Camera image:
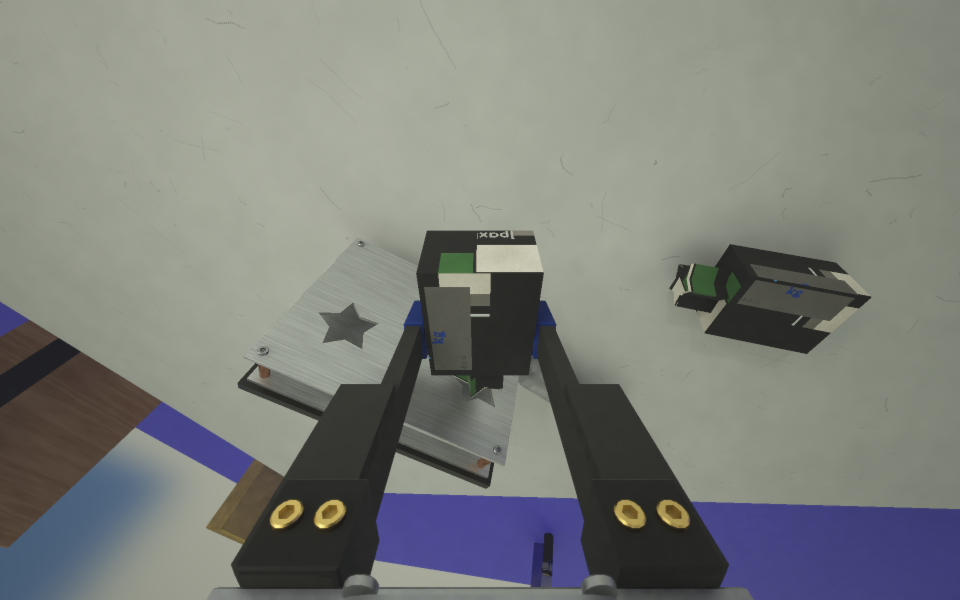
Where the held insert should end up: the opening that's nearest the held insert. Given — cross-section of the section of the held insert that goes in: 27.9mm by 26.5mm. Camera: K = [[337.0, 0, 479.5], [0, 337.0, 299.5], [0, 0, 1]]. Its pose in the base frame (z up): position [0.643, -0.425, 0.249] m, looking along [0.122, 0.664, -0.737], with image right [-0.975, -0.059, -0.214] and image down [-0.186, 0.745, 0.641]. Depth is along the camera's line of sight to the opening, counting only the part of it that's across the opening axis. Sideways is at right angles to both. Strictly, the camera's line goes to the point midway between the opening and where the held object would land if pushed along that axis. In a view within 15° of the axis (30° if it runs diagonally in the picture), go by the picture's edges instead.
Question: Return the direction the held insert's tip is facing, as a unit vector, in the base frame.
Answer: [-0.06, 1.00, 0.02]
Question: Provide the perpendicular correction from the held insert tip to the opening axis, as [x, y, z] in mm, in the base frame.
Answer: [-2.3, 0.8, -4.7]
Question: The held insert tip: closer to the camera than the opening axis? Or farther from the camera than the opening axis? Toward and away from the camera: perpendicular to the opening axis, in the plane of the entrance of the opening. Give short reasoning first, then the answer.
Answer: Tip at [479, 376], opening at [476, 382]
Gap along the axis ≈ 13.1 mm
Pushed straight in, it lands at [471, 387]
Its miss has a component of 7.6 px closer to the camera
Scale that way ≈ 1.44 px/mm
Offset = 7.6 / 1.44 = 5.3 mm
Answer: Closer
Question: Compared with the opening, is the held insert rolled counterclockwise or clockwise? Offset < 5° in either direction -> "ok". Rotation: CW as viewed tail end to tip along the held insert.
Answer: Counterclockwise
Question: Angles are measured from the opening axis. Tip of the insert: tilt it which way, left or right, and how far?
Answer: 22° to the left
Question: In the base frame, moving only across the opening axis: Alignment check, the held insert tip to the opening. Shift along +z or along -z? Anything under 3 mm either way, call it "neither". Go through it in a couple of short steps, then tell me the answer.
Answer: Move right ≈ 0.7 mm, along [-0.89, 0.32, 0.33]
Move farther from the camera ≈ 5.3 mm, along [-0.31, 0.11, -0.94]
z: 0.7 × 0.33 + 5.3 × -0.94 = -4.8 mm
Answer: -z
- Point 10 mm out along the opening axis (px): [483, 374]
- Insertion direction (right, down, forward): [-0.38, 0.64, 0.67]
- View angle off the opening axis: 37°
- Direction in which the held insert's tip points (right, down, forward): [0.00, 0.77, 0.64]
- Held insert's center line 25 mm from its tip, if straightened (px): [499, 352]
